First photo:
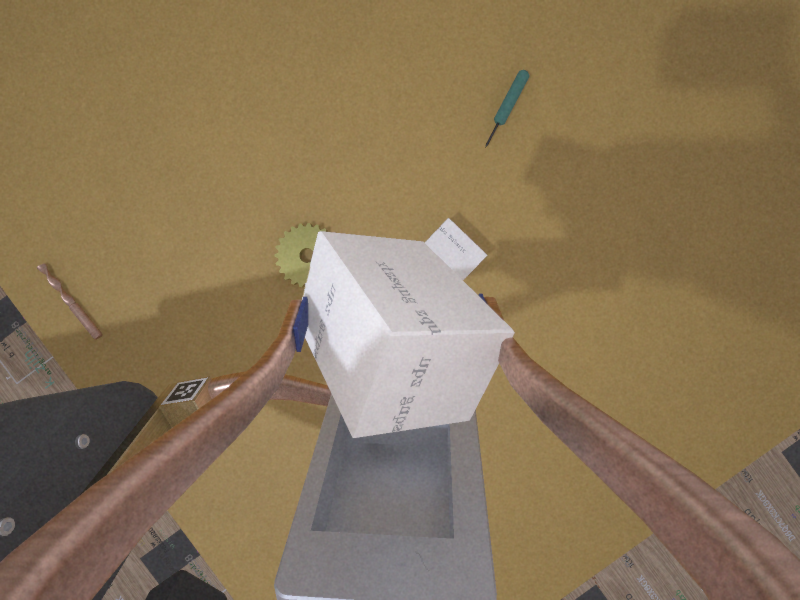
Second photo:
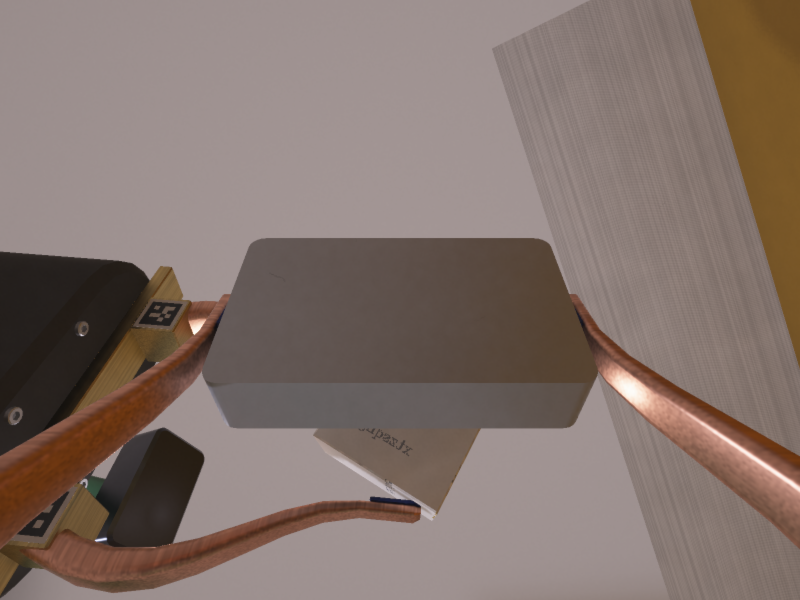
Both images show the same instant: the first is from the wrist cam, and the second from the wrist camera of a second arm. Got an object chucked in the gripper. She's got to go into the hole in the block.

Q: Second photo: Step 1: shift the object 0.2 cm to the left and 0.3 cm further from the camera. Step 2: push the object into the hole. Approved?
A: No. Swing the object's rear end 18° nearer to the camera, pivoting on its leading end. Roll it 31° clockwise, as seen from its rear end. Then make that move, and guide it straight in.
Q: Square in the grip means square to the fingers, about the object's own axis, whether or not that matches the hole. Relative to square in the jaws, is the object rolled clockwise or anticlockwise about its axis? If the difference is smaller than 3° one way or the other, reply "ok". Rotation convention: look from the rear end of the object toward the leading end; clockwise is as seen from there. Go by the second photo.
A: Anticlockwise
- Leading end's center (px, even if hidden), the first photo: [377, 368]
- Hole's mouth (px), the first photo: [389, 461]
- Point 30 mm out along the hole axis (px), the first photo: [387, 377]
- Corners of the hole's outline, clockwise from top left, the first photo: [342, 405], [449, 409], [454, 538], [310, 530]
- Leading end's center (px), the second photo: [400, 425]
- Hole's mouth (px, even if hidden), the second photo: [393, 352]
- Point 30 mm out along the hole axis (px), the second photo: [394, 415]
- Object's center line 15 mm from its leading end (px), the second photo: [400, 436]
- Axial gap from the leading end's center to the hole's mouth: 3.1 cm
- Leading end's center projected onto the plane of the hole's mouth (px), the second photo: [400, 360]
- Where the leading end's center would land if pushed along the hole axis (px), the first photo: [380, 456]
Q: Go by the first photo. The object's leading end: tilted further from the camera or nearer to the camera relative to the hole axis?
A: Further
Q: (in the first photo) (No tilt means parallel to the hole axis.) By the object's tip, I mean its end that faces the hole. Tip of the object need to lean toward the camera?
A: Yes
